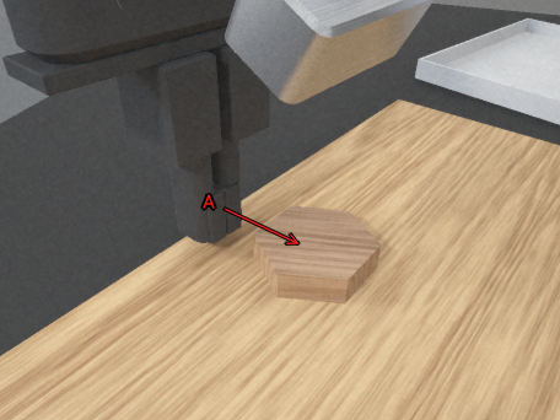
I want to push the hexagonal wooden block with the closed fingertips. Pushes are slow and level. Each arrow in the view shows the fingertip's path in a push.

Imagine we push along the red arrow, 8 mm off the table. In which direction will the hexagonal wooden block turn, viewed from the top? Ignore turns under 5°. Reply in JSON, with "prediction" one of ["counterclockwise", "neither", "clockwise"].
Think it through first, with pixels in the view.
The push goes from (224, 209) to (297, 243).
In the view, it goes mostly right.
The center of mass is at (315, 251).
The push's line passes through the center of mass.
Pushing right, through the center of mass, slides it with almost no turn.
Answer: {"prediction": "neither"}
